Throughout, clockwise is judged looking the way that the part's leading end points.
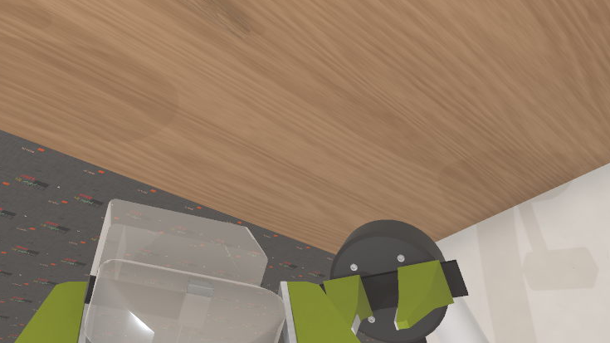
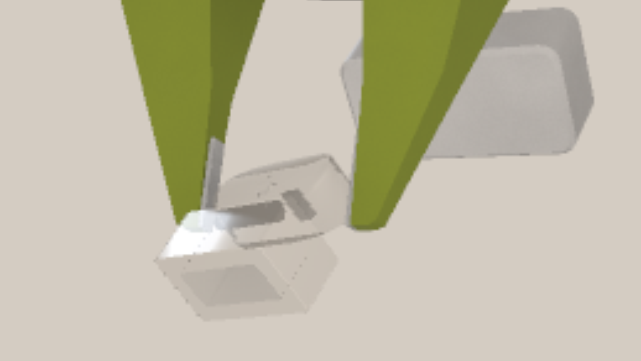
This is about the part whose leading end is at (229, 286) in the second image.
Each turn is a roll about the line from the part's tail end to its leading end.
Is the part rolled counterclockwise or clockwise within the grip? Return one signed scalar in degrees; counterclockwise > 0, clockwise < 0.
-15
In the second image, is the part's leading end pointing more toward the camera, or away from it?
toward
